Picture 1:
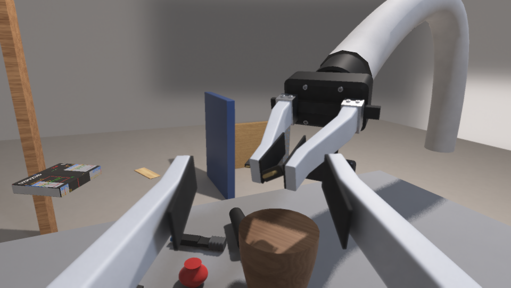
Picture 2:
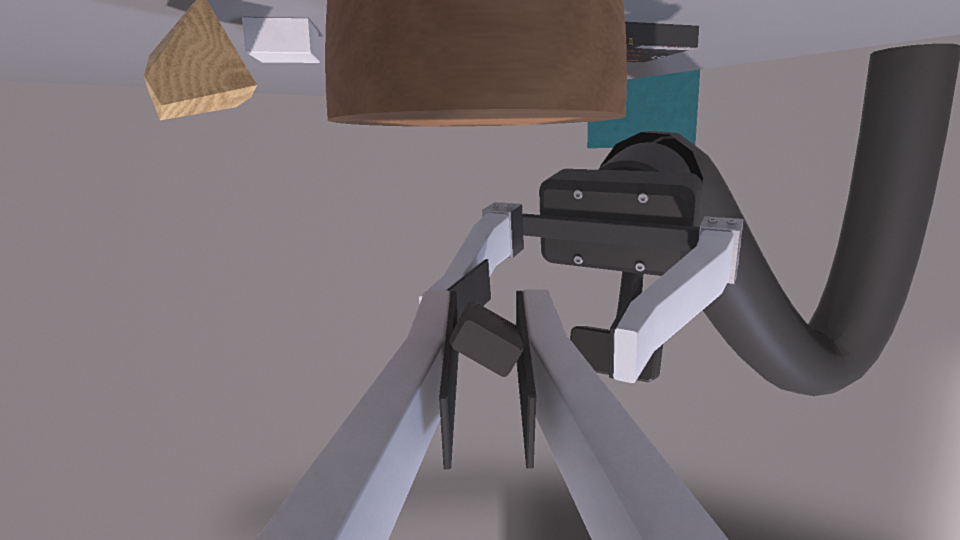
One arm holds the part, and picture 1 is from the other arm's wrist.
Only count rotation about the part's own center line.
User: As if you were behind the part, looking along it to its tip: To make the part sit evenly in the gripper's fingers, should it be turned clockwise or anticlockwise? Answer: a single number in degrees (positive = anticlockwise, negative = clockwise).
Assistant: 30.5
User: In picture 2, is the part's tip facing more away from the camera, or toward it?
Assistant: Away
